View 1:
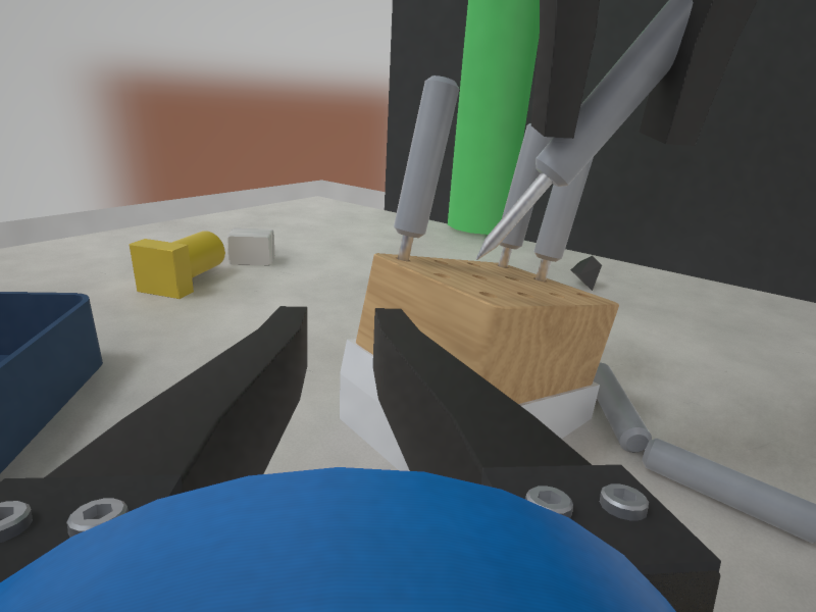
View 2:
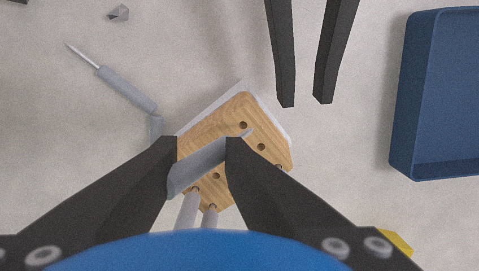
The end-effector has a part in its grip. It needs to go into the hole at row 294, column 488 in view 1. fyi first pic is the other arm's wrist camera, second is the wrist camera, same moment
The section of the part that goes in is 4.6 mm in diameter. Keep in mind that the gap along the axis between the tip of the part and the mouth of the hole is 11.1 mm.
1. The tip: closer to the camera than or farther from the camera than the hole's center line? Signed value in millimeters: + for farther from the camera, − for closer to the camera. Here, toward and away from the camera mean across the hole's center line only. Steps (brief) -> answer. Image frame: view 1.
View 1: tip at (476, 259), hole at (488, 294)
View 2: tip at (253, 128), hole at (242, 125)
Let g be the gap along the axis, d the offset away from view 1's camera, and s the offset to the right in view 1
s ≈ -6.7 mm
In view 1 it looks 10.0 mm out along the axis: 0.98 g + 0.19 d = 10.0
In view 2 it looks 1.4 mm out along the axis: 0.41 g + 0.9 d - 0.16 s = 1.4
Solving: g = 11.1 mm, d = -4.7 mm
So: -4.7
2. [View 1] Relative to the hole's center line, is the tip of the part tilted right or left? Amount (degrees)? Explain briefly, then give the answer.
Tip at (476, 259)
50 mm back along its center line: (587, 130)
If it were straight, that would be at (519, 97)
The difference has a component of 74.9 px right
At about 3.42 px/mm, that's 74.9 / 3.42 = 21.9 mm
Its back end leans asin(21.9 / 50) = 26° that way, so its tip points left
So: Left, 26 deg
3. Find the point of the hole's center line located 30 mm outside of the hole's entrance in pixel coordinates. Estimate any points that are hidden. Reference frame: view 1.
(512, 206)
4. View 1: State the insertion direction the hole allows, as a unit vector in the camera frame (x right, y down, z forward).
[-0.22, 0.94, 0.25]
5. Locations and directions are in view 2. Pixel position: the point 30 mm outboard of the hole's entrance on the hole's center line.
(240, 144)
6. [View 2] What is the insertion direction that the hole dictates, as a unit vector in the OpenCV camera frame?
[0.05, -0.44, 0.90]
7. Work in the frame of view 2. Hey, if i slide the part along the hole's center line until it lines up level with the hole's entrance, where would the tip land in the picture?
(253, 122)
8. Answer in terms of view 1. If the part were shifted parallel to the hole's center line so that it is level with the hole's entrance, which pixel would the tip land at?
(467, 292)
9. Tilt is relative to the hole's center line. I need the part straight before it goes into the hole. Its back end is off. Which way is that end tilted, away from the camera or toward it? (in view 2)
Toward the camera.
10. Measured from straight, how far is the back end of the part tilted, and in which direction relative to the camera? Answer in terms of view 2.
5°, toward the camera
